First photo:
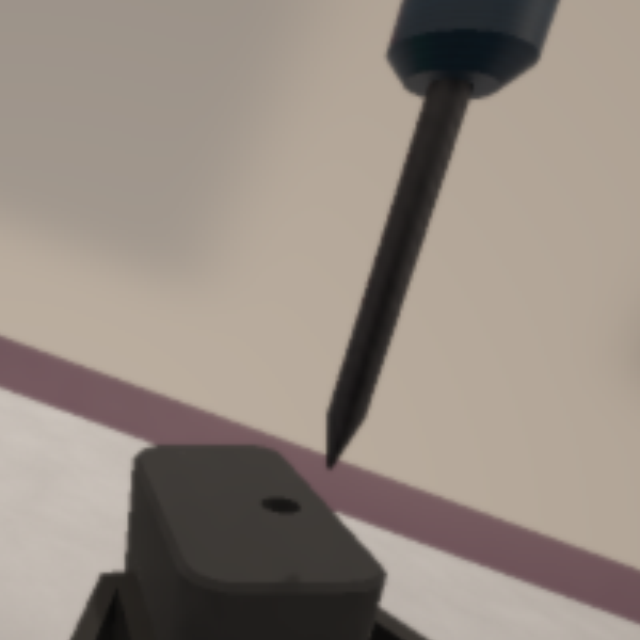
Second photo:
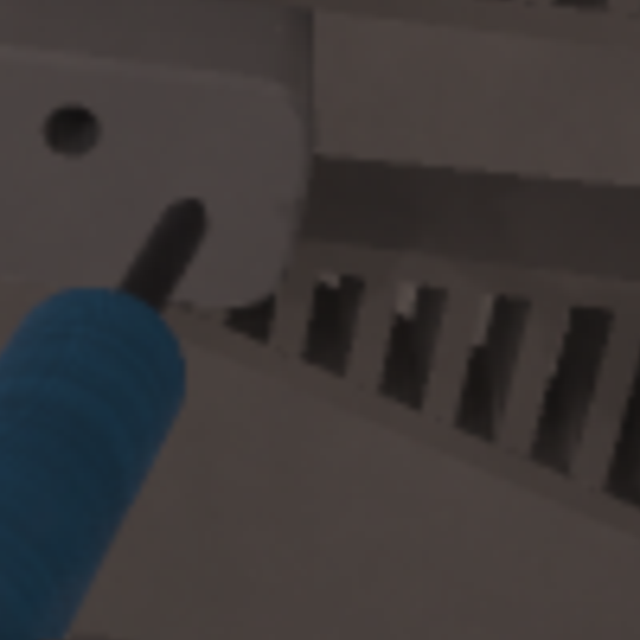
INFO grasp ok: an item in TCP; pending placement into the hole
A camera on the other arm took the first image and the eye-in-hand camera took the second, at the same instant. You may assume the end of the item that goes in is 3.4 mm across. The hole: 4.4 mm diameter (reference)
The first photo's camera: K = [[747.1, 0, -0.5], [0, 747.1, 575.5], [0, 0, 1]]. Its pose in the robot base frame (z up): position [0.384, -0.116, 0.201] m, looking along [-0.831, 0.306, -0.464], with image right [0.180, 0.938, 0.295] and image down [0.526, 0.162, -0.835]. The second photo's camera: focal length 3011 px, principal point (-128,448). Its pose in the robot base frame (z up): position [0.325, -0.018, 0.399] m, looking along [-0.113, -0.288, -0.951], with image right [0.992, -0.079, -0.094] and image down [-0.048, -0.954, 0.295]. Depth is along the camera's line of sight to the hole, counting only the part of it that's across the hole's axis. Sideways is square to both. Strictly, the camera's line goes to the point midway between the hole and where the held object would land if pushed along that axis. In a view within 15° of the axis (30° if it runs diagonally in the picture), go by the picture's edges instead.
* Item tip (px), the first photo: (329,469)
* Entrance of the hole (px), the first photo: (280,505)
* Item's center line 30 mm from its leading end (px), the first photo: (440,118)
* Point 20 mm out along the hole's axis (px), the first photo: (315,321)
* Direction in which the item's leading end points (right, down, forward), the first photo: [-0.17, 0.93, 0.32]
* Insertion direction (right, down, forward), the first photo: [0.01, 0.87, 0.50]
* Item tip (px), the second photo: (198,200)
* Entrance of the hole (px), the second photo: (72,130)
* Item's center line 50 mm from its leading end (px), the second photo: (38,471)
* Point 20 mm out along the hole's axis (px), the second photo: (55,273)
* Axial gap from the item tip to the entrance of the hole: 0.81 cm
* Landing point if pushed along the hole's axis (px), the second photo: (200,145)
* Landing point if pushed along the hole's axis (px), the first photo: (312,544)
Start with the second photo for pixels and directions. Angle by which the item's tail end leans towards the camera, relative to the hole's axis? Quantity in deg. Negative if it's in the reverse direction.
11
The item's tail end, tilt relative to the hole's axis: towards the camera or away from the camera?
Towards
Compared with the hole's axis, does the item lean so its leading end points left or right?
Right
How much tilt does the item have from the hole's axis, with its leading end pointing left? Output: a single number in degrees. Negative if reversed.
-10
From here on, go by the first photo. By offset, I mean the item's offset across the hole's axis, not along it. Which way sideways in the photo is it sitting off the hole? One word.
right
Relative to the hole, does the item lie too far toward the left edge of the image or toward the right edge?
It lies too far toward the right edge.
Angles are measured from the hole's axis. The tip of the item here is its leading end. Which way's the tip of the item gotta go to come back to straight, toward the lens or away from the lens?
Away
